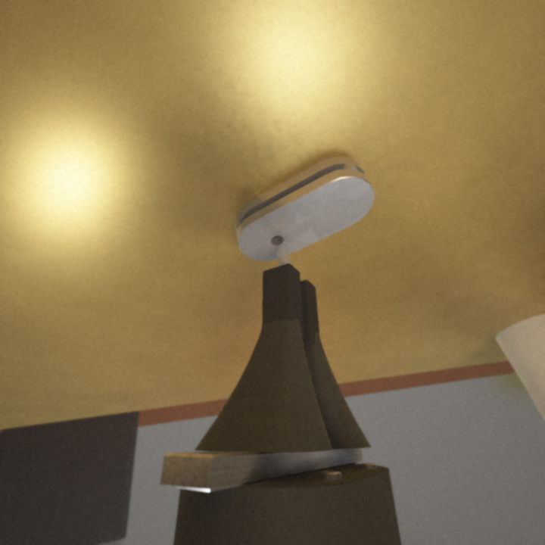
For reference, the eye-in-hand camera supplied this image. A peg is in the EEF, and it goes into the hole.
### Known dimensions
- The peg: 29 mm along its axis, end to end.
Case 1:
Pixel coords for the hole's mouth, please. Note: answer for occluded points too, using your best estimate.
(277, 240)

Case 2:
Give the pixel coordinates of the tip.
(282, 252)

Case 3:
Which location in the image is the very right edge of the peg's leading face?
(288, 250)

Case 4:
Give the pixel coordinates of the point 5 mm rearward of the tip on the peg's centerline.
(283, 260)

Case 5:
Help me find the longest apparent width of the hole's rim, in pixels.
14

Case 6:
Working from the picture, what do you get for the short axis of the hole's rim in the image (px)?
9

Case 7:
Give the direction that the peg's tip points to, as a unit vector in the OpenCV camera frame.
[-0.12, -0.78, 0.61]

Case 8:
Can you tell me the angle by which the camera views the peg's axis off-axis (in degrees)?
48

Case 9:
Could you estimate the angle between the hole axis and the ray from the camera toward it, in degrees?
48

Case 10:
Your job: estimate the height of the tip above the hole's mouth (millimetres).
5.4

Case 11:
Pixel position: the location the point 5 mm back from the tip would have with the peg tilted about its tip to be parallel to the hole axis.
(284, 260)

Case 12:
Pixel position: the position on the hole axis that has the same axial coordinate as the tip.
(279, 249)

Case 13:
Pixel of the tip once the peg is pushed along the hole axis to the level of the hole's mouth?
(280, 243)

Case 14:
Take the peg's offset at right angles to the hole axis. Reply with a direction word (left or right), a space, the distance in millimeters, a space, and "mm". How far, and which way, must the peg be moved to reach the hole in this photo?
left 1.2 mm

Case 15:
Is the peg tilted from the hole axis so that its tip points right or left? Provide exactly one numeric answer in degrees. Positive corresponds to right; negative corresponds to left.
1

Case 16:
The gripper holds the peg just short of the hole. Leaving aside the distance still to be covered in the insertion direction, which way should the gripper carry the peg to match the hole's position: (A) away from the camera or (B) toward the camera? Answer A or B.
B

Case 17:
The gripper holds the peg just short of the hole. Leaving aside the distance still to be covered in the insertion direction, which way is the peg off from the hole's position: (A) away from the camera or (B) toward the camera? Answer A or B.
A

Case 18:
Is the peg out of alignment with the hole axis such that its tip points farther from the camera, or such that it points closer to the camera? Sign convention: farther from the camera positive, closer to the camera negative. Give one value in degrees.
2
